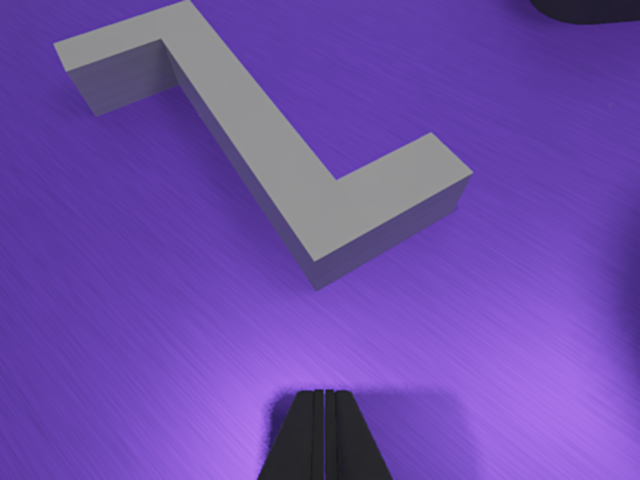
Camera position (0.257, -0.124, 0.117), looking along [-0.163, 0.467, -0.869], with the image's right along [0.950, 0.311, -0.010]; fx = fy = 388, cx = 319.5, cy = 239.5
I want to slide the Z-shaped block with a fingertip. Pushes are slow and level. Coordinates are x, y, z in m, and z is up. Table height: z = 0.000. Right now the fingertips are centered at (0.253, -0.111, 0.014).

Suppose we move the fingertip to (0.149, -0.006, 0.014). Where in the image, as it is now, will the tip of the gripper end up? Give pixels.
(164, 60)

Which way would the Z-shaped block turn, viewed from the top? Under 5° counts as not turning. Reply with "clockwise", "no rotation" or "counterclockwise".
no rotation
